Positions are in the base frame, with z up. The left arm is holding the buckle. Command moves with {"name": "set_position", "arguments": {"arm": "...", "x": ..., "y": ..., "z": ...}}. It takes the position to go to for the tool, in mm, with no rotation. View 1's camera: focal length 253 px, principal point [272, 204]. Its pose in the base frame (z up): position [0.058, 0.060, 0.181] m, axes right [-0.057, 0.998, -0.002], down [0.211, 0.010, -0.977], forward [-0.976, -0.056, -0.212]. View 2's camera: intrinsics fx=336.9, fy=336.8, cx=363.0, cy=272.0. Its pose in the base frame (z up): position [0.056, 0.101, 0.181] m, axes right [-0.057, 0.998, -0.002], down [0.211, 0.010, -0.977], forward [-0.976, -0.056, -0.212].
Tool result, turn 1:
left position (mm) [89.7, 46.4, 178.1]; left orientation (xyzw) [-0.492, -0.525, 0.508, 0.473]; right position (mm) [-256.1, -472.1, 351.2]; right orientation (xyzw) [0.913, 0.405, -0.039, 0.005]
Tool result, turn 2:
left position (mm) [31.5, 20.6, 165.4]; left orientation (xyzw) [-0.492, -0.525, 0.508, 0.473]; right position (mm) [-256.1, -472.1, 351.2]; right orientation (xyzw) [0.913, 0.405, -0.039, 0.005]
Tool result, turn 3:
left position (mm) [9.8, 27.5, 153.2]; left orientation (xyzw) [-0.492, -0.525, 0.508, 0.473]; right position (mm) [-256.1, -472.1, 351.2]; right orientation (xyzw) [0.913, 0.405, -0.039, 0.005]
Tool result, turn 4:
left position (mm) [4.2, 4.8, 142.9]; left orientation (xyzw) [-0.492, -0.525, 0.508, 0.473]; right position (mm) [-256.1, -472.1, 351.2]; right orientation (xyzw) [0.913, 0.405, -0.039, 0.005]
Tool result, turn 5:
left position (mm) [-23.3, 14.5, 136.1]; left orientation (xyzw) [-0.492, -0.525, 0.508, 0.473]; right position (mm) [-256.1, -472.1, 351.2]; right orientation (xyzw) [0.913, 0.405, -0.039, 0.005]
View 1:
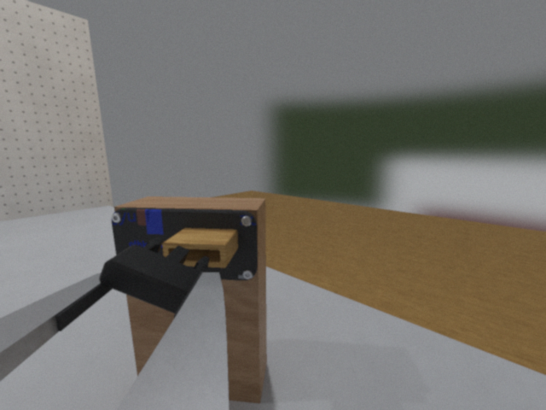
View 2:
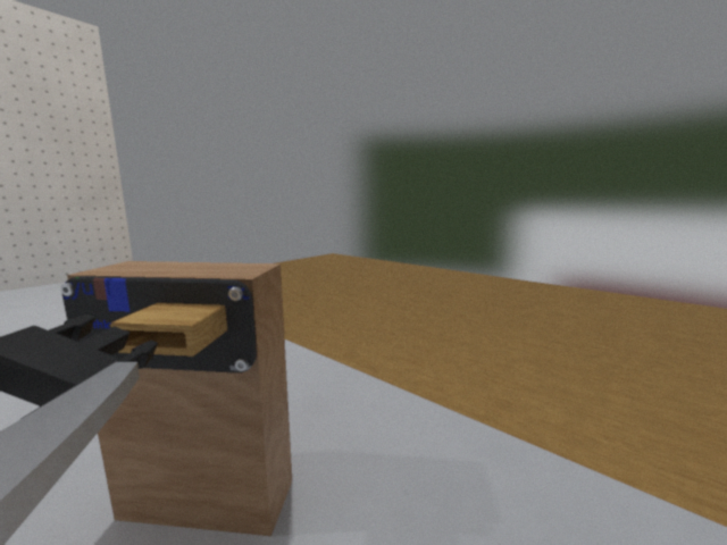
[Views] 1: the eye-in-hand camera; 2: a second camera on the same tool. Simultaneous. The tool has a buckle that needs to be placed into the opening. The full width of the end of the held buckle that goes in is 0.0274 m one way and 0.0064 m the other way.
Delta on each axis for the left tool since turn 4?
[-27.5, 9.7, -6.8]

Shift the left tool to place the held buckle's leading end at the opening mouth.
{"name": "set_position", "arguments": {"arm": "left", "x": -38.9, "y": 13.9, "z": 128.4}}
